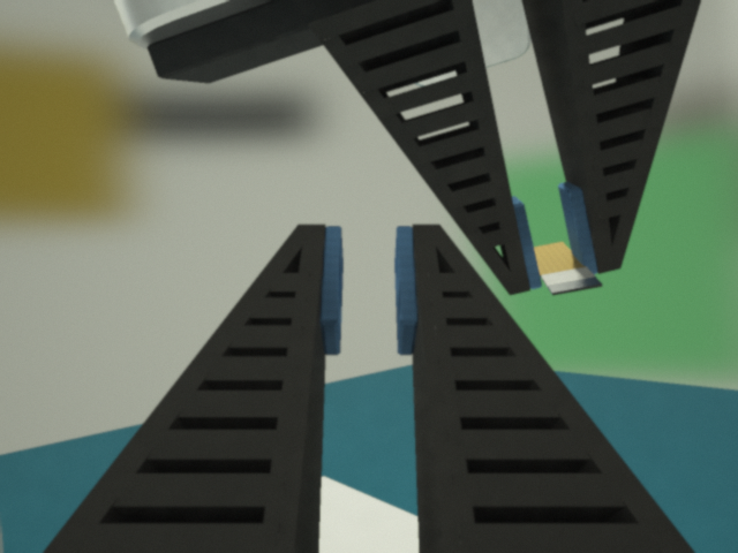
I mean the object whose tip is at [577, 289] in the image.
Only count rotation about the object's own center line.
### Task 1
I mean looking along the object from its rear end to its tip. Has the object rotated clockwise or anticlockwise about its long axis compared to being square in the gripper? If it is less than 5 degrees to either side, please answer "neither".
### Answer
neither

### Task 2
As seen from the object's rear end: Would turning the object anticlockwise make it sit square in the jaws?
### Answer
no

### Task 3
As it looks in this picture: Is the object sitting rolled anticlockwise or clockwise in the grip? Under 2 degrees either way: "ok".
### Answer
clockwise
